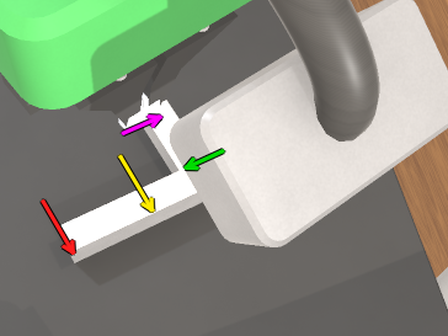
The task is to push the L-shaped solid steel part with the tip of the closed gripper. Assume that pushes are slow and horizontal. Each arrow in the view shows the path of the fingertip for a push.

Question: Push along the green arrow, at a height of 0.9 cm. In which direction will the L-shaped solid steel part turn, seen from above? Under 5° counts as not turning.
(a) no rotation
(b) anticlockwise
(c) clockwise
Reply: a

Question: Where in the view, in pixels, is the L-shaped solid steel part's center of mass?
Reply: (152, 185)

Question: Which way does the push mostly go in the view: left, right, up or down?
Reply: left

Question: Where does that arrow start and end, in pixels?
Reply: From (222, 151) to (186, 167)
